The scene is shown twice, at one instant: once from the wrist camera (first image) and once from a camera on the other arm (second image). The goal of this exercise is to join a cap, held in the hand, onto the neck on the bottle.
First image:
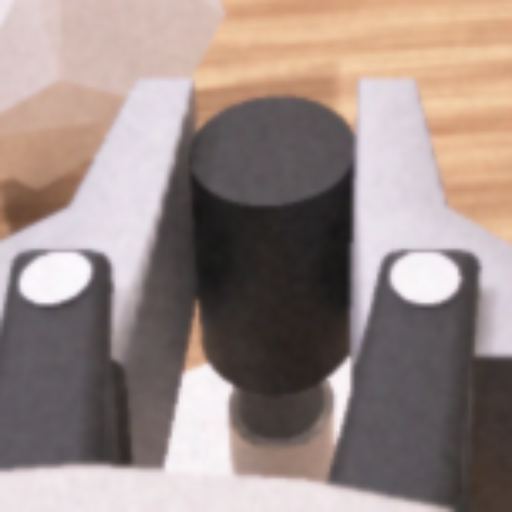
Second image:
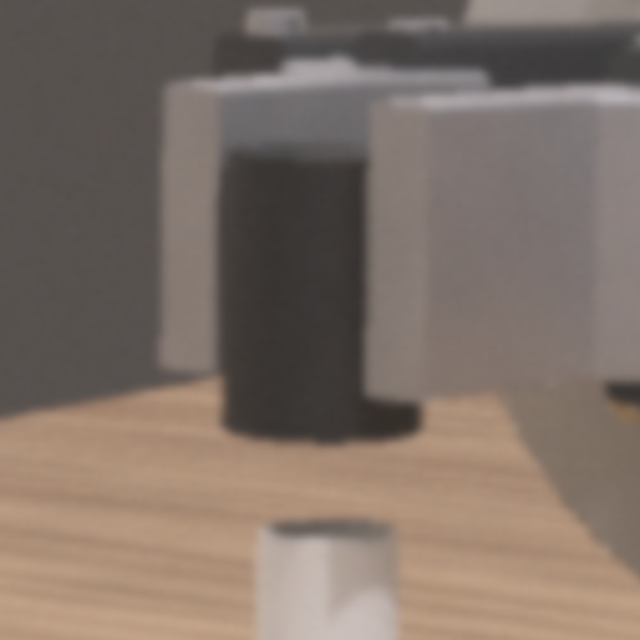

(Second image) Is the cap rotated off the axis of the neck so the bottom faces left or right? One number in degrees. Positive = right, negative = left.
-1
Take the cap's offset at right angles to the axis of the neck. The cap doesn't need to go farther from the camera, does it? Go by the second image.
Yes, it does.
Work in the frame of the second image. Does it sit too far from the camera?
No.
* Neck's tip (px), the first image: [281, 400]
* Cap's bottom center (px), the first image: [280, 330]
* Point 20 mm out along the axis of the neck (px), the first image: [276, 222]
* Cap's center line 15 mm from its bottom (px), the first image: [275, 195]
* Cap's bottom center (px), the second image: [321, 430]
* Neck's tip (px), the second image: [328, 528]
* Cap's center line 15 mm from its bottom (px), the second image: [327, 222]
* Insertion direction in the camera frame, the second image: [-0.02, 1.00, 0.05]
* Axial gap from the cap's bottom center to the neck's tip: 7.3 mm
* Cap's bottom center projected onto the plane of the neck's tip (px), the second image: [320, 530]
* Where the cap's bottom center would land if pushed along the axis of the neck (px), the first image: [281, 392]
